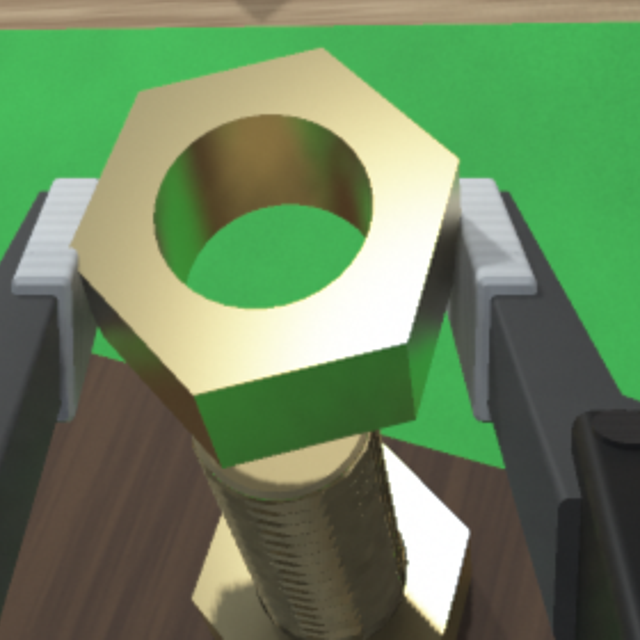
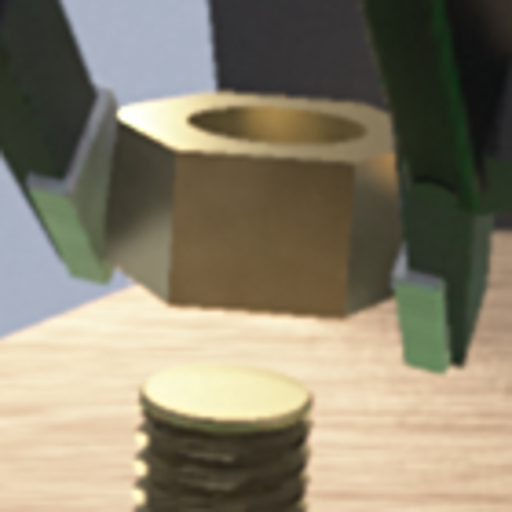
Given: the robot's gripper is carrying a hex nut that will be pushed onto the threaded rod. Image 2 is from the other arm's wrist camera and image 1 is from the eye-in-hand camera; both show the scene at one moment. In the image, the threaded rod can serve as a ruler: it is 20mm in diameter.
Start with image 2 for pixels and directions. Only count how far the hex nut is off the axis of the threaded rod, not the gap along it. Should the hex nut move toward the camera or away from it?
toward
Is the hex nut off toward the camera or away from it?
away
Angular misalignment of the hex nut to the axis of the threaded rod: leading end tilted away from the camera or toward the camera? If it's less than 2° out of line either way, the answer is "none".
none
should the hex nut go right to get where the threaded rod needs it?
no
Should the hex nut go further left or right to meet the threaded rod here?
left
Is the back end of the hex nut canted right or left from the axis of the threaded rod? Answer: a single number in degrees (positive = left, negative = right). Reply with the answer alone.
-1
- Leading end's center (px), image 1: (284, 293)
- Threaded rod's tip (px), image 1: (279, 404)
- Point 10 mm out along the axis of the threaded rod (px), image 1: (266, 363)
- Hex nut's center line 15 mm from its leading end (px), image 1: (265, 218)
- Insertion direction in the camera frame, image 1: [0.13, 0.64, 0.76]
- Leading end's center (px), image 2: (266, 273)
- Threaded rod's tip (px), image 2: (226, 390)
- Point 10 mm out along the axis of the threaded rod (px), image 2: (231, 302)
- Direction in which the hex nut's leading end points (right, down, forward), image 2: [-0.07, 0.99, 0.14]
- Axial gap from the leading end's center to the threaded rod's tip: 11.8 mm
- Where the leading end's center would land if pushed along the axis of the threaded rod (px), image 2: (260, 375)
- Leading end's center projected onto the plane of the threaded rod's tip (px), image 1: (298, 345)
